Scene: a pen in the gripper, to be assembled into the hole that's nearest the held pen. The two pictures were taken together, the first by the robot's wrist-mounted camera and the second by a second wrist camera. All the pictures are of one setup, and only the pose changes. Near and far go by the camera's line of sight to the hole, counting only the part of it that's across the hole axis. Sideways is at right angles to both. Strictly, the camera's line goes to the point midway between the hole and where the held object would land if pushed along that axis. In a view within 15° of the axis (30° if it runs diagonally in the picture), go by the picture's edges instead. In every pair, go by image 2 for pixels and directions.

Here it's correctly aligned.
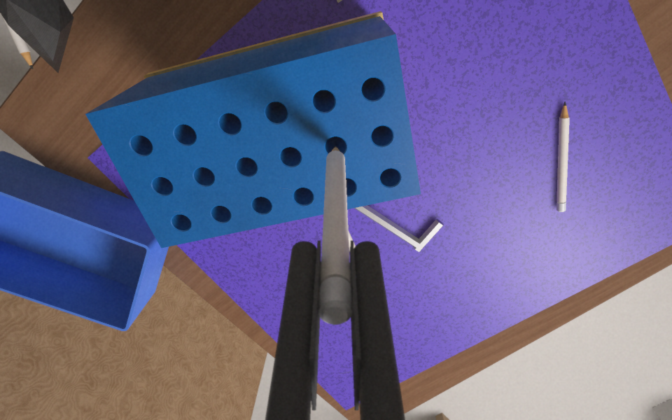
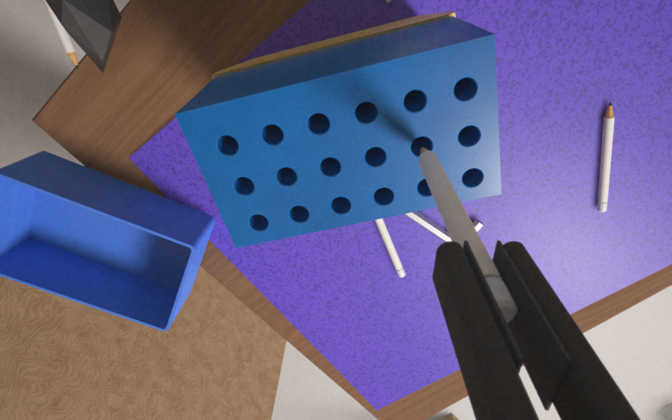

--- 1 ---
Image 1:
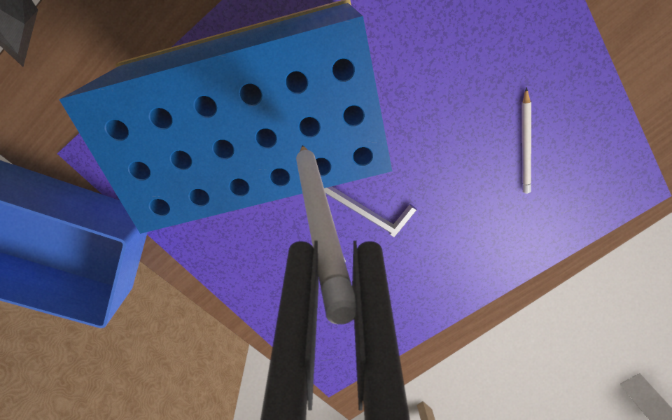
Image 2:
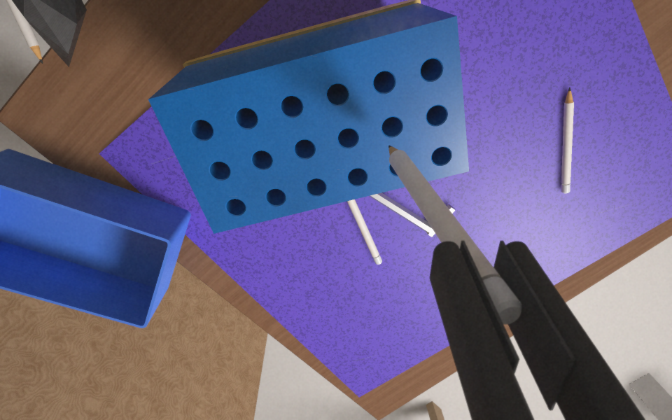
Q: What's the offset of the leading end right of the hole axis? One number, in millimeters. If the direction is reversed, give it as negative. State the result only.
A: -4.6
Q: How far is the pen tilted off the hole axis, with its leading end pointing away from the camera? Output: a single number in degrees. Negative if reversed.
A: -3
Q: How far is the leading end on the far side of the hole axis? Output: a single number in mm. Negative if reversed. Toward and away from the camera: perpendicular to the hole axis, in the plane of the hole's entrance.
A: 2.0
